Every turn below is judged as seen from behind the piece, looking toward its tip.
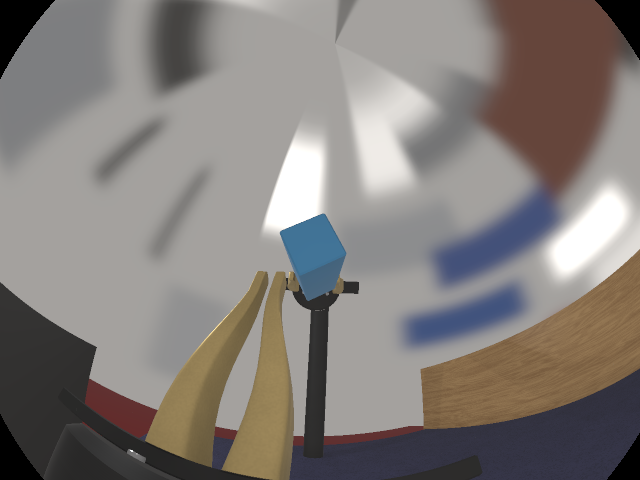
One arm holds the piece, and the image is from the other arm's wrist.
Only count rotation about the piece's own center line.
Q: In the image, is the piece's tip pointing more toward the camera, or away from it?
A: toward

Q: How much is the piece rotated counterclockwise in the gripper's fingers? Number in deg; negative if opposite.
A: -28
